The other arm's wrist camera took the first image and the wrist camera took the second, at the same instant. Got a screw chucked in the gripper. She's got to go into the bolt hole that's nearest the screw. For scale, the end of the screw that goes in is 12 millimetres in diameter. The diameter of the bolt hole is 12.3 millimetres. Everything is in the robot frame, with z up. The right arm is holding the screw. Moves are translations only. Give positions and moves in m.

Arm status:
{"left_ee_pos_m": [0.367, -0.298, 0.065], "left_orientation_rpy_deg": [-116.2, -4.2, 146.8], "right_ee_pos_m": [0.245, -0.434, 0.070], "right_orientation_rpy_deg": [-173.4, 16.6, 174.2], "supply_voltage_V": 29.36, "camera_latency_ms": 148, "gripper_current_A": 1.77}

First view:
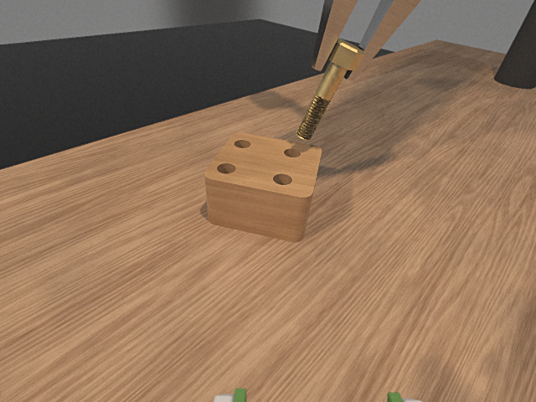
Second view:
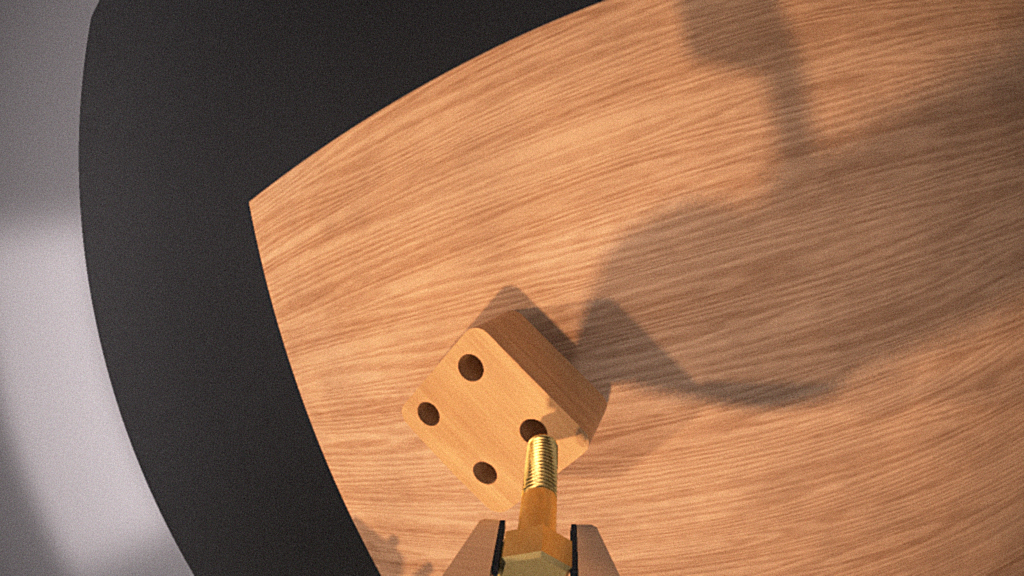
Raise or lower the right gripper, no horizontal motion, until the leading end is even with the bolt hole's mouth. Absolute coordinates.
[0.245, -0.434, 0.059]
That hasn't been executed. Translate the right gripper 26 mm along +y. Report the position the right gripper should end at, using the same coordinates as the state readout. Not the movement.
[0.245, -0.408, 0.070]
